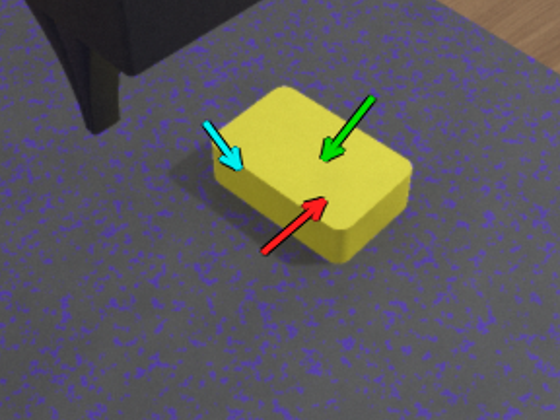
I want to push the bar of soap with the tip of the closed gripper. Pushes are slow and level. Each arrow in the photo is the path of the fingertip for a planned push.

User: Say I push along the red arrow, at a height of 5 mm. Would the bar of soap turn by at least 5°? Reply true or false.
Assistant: true
